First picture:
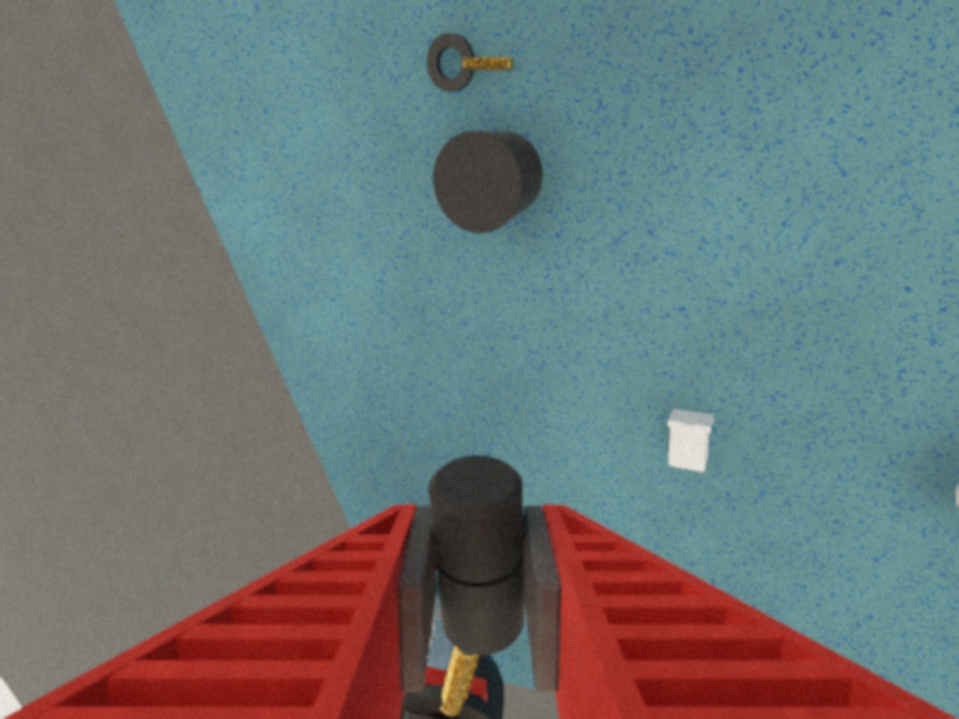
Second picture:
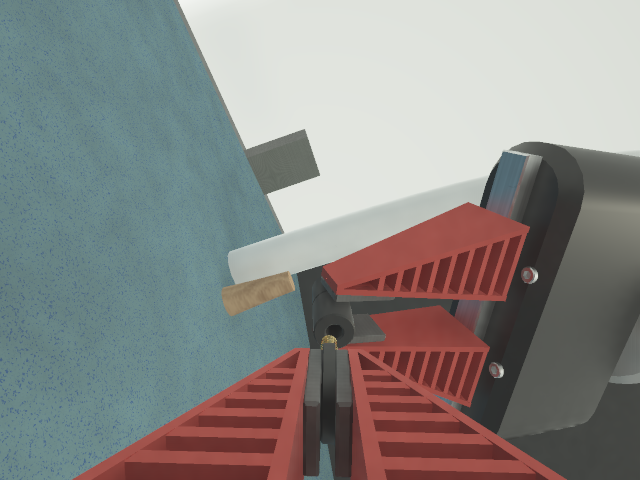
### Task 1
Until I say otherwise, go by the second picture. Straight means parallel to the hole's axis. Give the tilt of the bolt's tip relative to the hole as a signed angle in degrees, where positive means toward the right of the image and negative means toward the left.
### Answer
+2°
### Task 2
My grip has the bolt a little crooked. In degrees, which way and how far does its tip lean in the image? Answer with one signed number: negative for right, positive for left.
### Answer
-2°
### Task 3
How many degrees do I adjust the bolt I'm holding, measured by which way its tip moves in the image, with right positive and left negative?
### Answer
-2°
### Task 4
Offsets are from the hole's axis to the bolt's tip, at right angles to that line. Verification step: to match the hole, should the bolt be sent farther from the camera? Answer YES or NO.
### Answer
YES
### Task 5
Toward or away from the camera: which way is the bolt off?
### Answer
Toward the camera
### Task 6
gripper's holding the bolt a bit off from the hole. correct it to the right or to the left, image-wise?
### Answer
to the right
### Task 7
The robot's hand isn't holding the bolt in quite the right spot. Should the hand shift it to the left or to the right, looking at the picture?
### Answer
It should shift it to the right.
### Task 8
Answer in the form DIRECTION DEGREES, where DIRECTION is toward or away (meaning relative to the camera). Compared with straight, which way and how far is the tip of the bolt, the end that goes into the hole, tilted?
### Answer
away 13
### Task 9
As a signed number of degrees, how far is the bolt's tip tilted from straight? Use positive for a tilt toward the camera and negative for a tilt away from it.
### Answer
-13°
